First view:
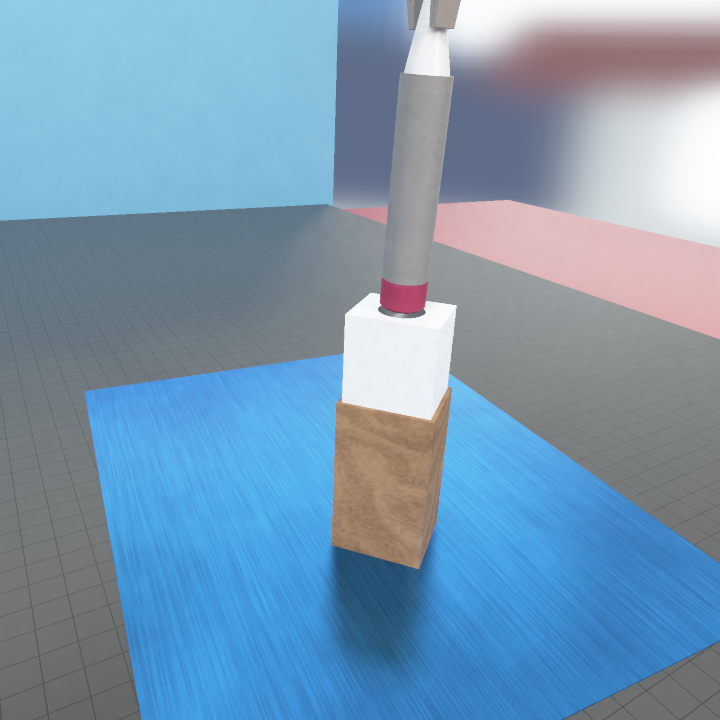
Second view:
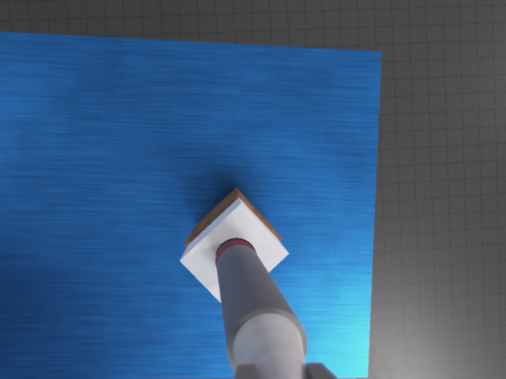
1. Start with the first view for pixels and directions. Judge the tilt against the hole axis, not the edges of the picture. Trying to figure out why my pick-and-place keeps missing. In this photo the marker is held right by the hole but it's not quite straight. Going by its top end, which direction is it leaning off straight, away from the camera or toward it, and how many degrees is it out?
Toward the camera, 3°
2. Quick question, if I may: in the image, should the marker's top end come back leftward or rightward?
It should come back 2° leftward.
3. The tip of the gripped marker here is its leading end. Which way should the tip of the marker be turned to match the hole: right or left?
Right
